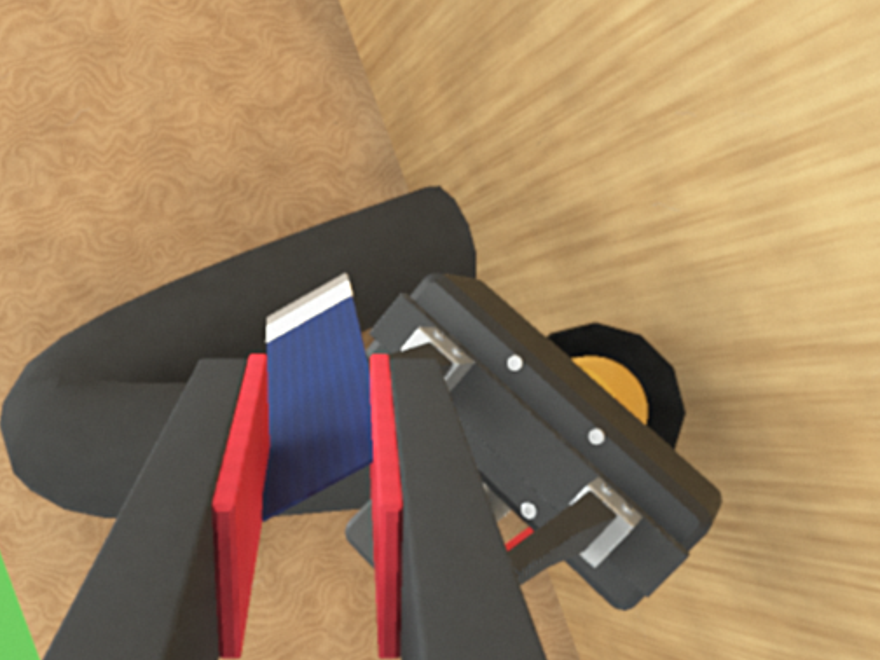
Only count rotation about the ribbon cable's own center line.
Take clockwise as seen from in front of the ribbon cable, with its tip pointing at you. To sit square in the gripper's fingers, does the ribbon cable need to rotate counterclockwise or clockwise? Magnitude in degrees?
30 degrees counterclockwise
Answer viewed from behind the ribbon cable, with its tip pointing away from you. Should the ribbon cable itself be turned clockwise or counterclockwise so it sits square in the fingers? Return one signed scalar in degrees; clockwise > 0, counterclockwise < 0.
30
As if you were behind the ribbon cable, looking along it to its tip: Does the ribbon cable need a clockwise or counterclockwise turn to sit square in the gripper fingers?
Clockwise
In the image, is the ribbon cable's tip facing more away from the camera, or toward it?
Away
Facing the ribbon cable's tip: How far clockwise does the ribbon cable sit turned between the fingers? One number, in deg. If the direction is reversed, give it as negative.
30
